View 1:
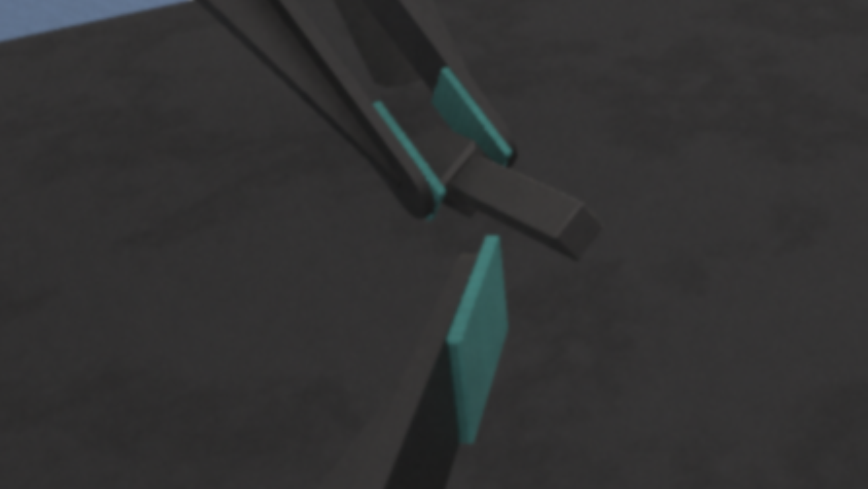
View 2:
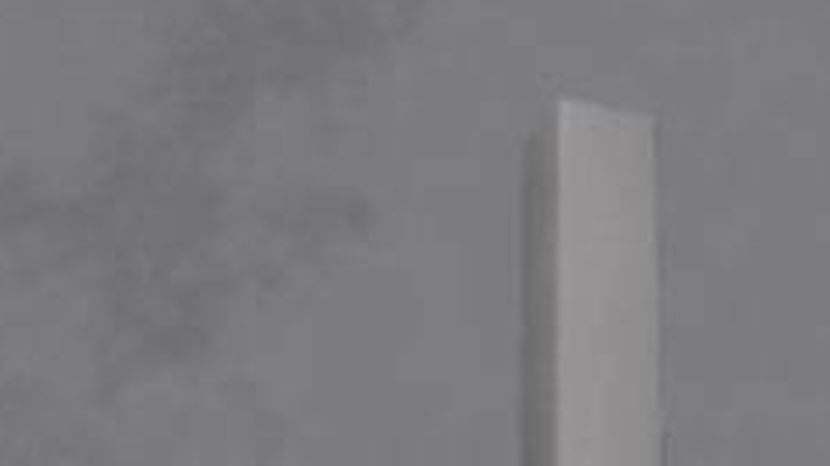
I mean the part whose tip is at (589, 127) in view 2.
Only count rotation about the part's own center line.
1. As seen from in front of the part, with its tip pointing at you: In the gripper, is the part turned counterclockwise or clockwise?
Counterclockwise
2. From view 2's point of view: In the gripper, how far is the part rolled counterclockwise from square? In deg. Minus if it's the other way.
-23
